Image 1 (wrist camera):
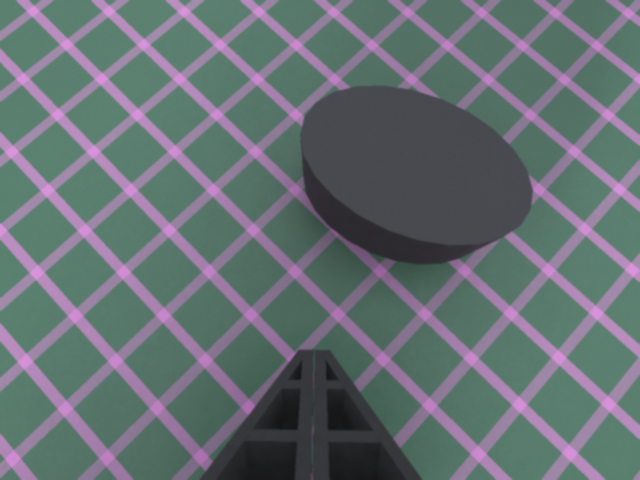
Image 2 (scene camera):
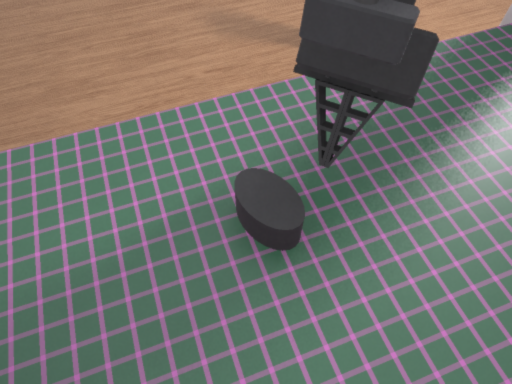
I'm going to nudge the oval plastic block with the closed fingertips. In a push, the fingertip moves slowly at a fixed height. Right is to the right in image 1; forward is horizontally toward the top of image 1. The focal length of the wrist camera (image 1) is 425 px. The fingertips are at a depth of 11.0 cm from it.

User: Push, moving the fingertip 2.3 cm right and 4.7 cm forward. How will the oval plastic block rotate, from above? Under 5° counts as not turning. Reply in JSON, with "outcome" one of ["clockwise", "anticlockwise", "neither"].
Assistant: {"outcome": "neither"}
